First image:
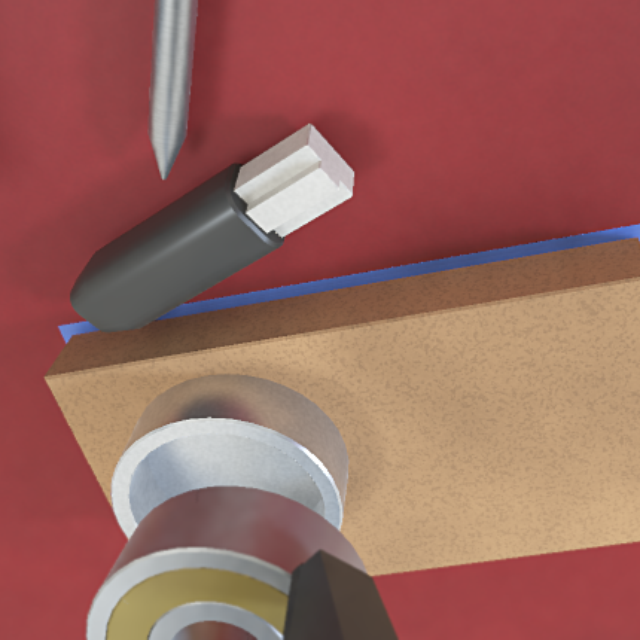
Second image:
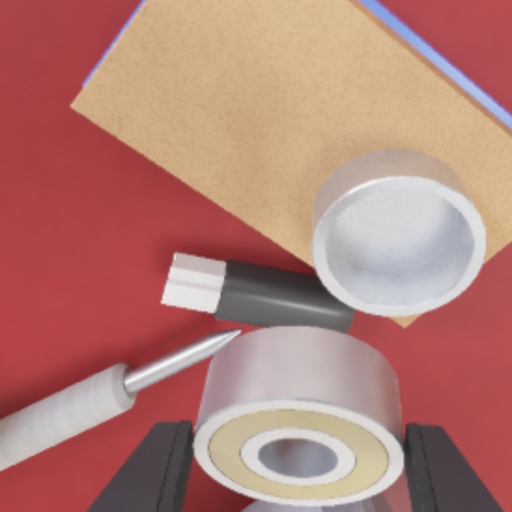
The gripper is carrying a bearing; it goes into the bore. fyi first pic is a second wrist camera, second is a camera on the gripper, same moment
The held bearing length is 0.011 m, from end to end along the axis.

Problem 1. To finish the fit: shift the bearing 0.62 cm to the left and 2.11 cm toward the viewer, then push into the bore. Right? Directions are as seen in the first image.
No. That move goes the wrong way. Swing the bearing's back end 6° to the right and 5° away from the viewer, pivoting on its leading end. Shift the bearing 0.62 cm to the left and 2.11 cm away from the viewer. Then guide it straight in.
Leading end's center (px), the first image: (247,590)
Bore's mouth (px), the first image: (226,509)
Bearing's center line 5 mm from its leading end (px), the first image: (235,621)
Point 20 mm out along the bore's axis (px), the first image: (196,611)
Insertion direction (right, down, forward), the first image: [0.03, -0.44, 0.90]
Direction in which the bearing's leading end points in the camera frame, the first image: [0.10, -0.34, 0.94]
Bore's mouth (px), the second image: (399,251)
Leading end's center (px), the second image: (302,385)
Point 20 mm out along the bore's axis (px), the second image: (415,325)
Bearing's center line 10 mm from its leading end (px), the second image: (298,451)
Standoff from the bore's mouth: 3.06 cm
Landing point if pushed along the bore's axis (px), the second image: (305,258)
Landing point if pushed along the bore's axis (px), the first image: (285,430)
